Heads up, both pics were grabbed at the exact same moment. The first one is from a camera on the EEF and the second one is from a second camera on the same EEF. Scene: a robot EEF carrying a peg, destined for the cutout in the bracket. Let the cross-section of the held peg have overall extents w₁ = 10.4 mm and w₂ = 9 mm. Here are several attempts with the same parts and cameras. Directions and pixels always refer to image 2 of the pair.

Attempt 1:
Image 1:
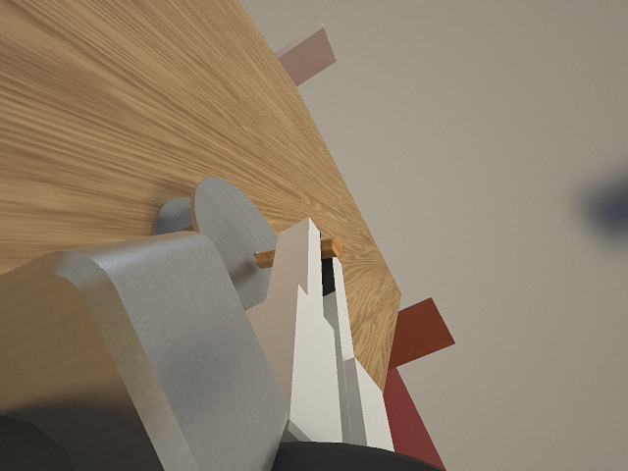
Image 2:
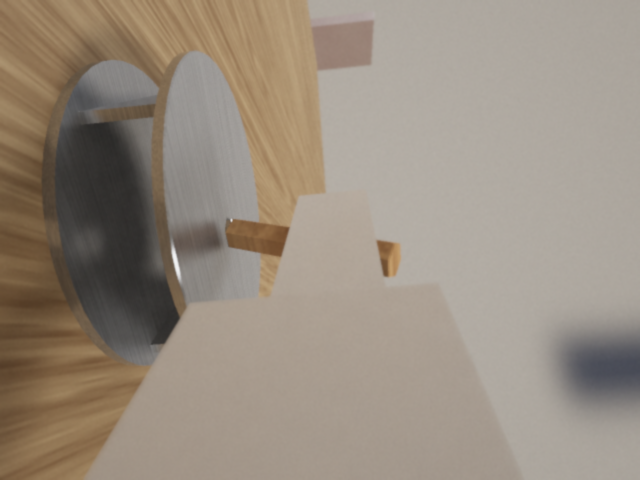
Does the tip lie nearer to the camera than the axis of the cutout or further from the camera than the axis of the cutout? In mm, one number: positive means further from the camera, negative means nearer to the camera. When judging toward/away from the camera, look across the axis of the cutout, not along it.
-4.0
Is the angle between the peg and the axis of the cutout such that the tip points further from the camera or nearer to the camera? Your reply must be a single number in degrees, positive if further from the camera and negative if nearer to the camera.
25
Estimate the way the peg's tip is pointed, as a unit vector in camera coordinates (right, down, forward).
[-0.88, -0.14, 0.46]

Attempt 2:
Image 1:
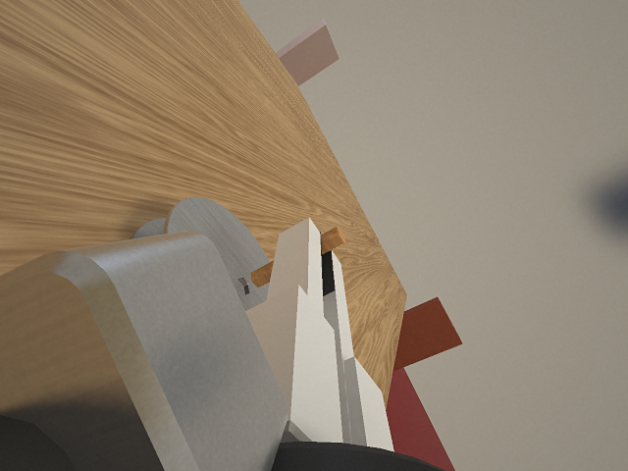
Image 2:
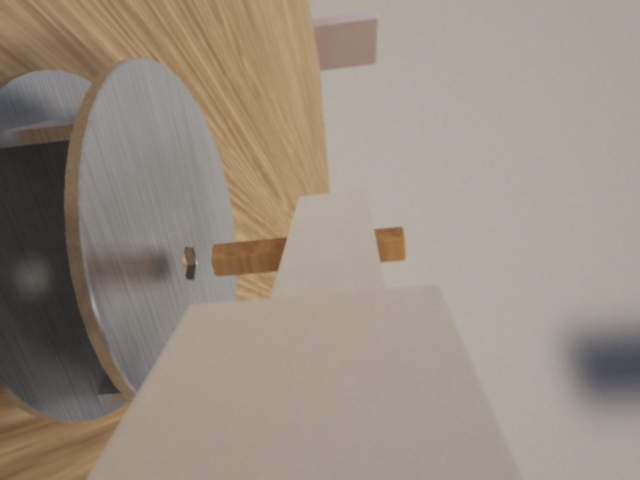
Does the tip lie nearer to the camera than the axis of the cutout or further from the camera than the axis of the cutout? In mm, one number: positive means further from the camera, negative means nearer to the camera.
0.0
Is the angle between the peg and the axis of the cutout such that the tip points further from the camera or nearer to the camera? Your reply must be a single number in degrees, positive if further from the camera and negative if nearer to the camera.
0
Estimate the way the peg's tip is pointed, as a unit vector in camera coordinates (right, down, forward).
[-0.99, 0.09, 0.08]
